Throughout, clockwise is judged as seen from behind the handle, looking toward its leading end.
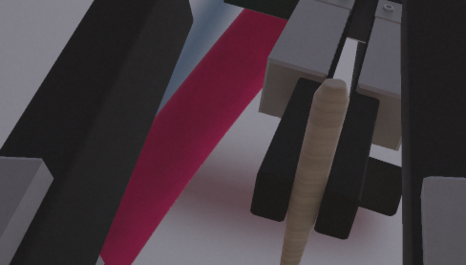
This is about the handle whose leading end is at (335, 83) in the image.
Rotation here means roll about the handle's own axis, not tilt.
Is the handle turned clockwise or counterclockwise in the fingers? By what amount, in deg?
clockwise, 22°
